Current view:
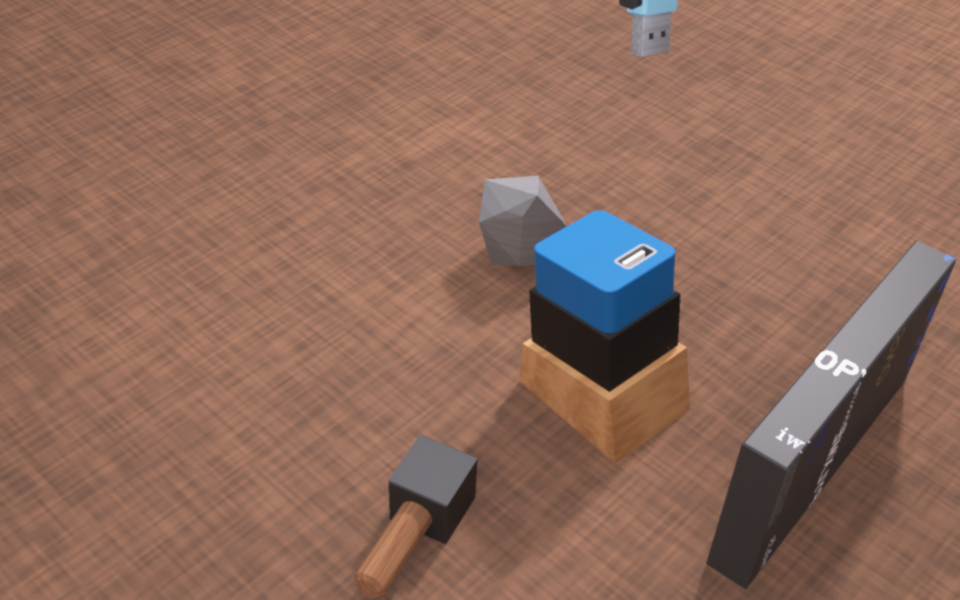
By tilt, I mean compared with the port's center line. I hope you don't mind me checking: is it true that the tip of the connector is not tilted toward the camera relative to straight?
No
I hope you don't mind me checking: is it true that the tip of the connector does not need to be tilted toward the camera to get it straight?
Yes
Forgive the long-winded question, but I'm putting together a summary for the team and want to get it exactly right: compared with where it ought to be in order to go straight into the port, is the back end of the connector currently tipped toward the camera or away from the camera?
Away
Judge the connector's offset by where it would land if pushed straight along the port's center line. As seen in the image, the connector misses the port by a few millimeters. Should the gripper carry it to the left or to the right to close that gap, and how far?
To the left, 3.1 mm
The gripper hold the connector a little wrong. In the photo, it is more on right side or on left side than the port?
Right side
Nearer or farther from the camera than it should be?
nearer
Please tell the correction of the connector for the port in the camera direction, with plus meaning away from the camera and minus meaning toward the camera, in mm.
+2.8 mm
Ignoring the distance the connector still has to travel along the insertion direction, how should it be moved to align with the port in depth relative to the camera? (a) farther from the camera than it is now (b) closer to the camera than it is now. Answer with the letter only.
a
